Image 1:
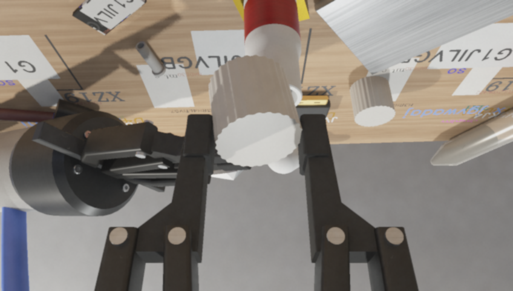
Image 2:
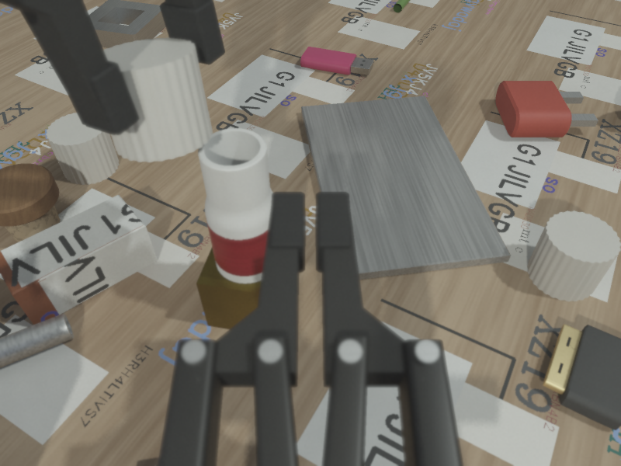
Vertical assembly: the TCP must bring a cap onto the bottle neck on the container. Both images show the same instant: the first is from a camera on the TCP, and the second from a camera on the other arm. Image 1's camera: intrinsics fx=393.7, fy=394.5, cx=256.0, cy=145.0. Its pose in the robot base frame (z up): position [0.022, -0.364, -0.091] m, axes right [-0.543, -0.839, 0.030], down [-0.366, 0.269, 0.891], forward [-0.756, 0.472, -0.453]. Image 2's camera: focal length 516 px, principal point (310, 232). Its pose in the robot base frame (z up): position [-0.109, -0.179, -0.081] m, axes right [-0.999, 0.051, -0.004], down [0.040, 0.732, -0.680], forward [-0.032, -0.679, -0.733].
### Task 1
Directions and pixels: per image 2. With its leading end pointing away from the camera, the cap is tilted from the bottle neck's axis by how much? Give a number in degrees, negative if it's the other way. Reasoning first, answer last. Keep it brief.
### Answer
If it were straight, the cap would be seen about 55° from end-on
It's seen about 67° from end-on
Its rear end leans 67 - 55 = 12° away from the camera, so its leading end points toward the camera
Answer: -12

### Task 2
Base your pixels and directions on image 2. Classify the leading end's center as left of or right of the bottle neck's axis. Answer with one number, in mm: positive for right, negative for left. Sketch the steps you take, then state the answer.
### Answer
Leading end at (164, 139), bottle neck at (232, 147)
Gap along the axis ≈ 4.4 mm
Pushed straight on, it lands at (168, 151)
Its miss has a component of 63.6 px left
Scale that way ≈ 3.44 px/mm
Offset = 63.6 / 3.44 = 18.5 mm
Answer: -18.5
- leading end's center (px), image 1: (248, 85)
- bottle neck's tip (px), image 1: (276, 99)
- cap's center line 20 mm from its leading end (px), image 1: (257, 130)
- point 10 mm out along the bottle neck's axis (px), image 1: (277, 121)
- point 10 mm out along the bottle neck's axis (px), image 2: (228, 119)
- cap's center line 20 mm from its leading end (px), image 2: (146, 70)
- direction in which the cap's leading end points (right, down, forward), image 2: [0.08, 0.81, 0.59]
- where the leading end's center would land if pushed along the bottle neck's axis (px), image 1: (247, 75)

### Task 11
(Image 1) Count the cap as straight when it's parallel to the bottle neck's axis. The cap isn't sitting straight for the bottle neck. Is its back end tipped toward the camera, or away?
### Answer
Toward
